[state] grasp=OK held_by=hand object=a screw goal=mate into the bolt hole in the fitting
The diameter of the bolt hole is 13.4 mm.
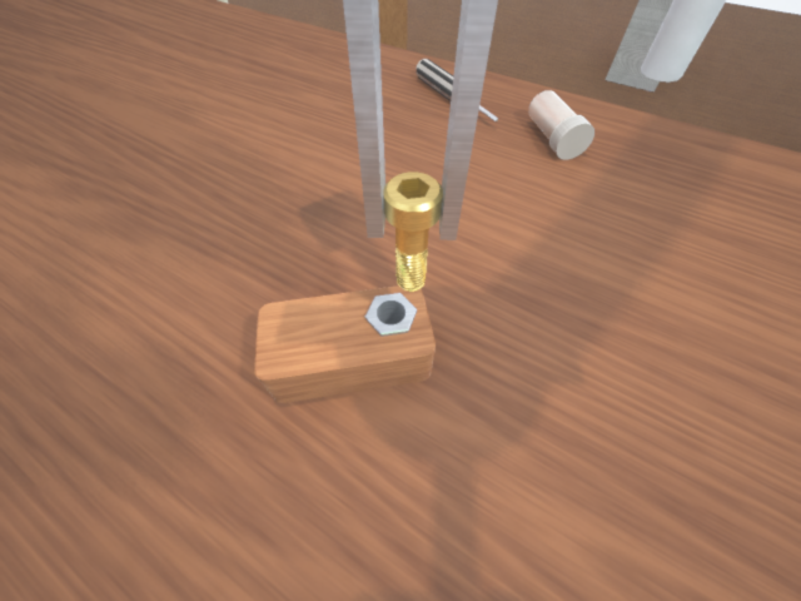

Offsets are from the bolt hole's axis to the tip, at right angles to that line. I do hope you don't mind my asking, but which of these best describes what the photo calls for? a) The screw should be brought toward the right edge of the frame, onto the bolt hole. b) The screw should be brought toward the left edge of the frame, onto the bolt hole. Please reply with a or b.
b

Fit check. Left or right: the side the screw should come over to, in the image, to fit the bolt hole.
Left

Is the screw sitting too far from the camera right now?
Yes

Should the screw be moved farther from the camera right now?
No

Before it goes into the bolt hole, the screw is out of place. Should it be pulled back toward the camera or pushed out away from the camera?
Pulled back
